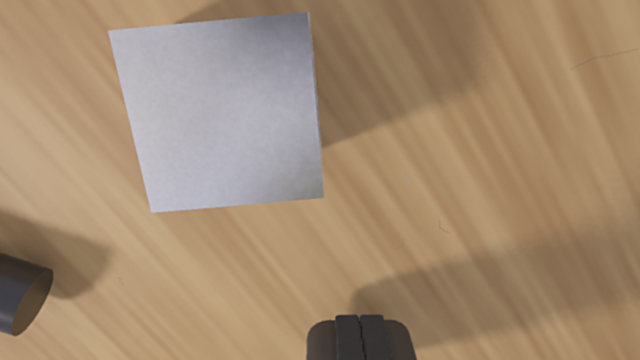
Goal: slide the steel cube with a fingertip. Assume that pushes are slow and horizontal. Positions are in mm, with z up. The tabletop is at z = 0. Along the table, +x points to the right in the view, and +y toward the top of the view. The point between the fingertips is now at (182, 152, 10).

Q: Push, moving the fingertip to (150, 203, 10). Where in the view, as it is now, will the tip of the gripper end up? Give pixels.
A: (212, 150)

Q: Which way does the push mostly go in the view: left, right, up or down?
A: up

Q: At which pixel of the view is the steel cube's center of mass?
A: (238, 102)

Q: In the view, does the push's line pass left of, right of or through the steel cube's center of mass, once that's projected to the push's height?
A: Left of it

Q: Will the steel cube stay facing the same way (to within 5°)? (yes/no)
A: no

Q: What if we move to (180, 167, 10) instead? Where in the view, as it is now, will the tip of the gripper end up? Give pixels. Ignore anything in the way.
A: (352, 296)

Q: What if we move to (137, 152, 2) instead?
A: (185, 330)
